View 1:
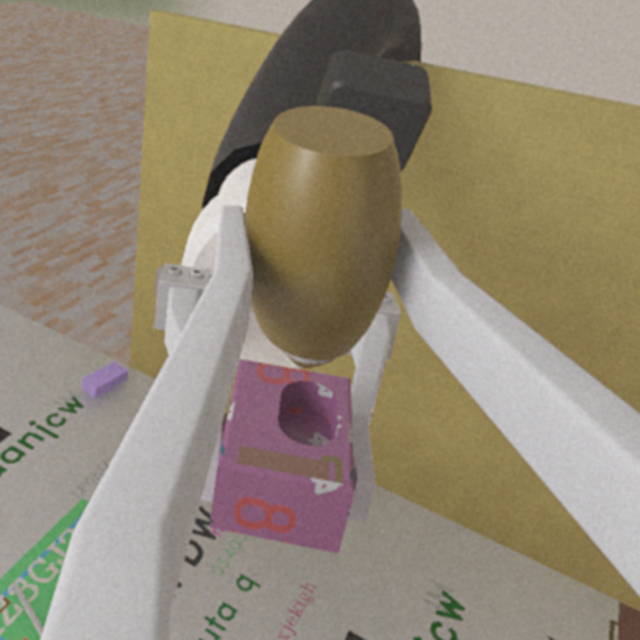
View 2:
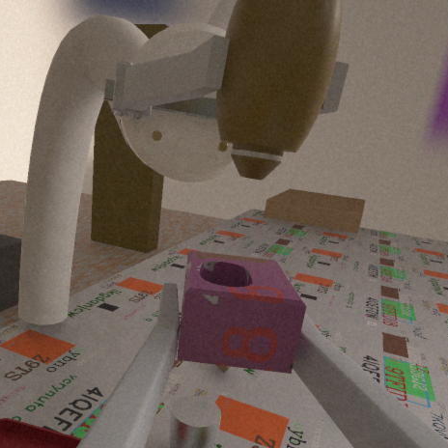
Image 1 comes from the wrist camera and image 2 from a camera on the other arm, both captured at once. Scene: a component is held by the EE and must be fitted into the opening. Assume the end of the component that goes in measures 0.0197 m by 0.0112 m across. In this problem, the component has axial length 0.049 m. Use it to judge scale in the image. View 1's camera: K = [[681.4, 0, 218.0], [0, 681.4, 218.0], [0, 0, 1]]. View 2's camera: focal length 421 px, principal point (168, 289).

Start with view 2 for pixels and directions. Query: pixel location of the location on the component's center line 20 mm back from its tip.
(266, 101)
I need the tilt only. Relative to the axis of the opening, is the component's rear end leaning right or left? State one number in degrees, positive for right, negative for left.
2.7
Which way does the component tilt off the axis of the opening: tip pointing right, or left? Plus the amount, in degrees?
2.7° left
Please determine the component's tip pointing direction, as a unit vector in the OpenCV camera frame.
[-0.15, 0.94, 0.31]
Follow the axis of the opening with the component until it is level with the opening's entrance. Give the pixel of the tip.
(237, 262)
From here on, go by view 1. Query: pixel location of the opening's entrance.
(308, 411)
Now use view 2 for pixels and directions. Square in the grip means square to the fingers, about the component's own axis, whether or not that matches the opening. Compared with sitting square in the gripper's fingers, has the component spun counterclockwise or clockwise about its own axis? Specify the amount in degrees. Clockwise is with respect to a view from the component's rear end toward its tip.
0.0°
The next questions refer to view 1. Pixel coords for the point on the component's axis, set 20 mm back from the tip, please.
(314, 271)
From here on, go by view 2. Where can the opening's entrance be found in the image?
(225, 273)
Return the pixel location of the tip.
(250, 178)
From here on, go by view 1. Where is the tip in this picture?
(303, 354)
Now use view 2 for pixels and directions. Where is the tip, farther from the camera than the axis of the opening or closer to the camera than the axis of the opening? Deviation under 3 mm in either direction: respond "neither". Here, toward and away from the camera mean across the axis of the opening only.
farther
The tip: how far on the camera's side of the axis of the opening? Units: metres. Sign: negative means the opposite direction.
-0.013
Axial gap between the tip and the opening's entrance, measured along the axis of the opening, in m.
0.025 m
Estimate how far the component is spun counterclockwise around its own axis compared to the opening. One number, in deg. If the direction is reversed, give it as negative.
11.1
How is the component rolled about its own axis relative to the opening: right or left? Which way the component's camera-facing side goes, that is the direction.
right
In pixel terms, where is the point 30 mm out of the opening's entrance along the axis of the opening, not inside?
(242, 159)
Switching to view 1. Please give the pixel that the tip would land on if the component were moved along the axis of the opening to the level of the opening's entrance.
(286, 445)
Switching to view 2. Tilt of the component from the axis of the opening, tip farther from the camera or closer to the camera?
closer
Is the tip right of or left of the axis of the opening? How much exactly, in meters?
0.003 m right
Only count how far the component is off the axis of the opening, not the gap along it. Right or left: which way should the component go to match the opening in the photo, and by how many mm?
Left, 3 mm
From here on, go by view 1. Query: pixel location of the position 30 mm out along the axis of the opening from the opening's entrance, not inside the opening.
(329, 304)
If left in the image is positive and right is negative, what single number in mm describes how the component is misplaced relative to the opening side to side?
+3 mm
